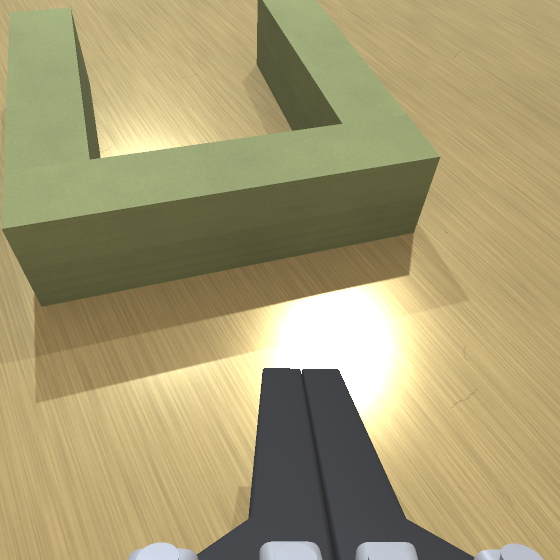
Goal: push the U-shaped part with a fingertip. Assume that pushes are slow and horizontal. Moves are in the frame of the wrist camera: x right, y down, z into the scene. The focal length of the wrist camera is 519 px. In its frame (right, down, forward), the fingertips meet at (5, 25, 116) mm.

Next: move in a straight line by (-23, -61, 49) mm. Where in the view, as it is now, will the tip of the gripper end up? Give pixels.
(221, 168)

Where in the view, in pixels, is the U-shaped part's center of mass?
(207, 135)

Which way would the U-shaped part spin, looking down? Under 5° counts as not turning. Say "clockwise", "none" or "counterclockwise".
none

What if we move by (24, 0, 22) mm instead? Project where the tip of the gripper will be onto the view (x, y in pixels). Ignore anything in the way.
(387, 374)

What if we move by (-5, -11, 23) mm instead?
(279, 330)

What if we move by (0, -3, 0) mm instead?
(300, 378)
